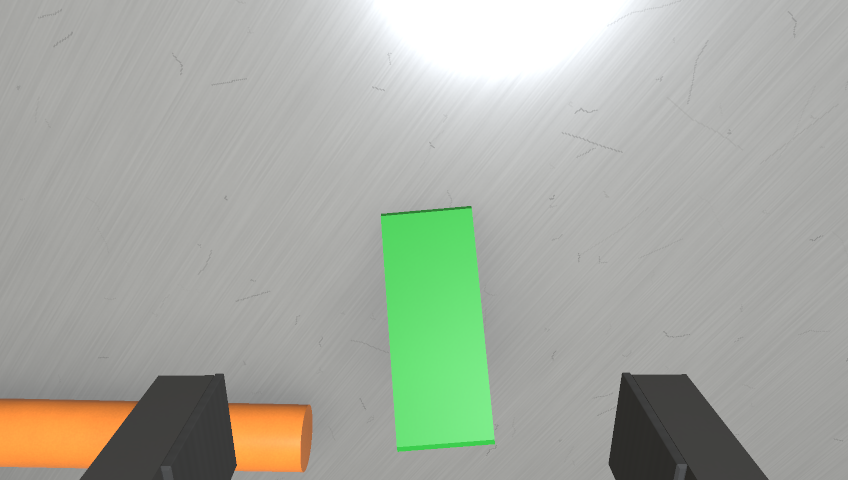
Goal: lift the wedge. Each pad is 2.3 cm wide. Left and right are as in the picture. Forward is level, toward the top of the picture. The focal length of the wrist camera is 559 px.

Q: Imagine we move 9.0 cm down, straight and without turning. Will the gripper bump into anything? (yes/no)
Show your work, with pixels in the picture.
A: Path of the gripper's tip: (423, 419) to (421, 256)
Height above the table: 10.5 cm to 1.4 cm
Nothing is in the way.
Answer: no

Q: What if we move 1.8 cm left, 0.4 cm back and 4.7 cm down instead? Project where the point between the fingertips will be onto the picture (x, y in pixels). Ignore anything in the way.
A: (361, 327)

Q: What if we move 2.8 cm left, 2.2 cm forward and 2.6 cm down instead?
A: (307, 273)

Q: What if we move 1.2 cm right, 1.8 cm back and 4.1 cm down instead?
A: (463, 379)

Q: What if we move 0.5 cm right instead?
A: (448, 419)

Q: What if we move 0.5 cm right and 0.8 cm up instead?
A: (446, 444)

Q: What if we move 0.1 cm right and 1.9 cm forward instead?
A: (430, 340)
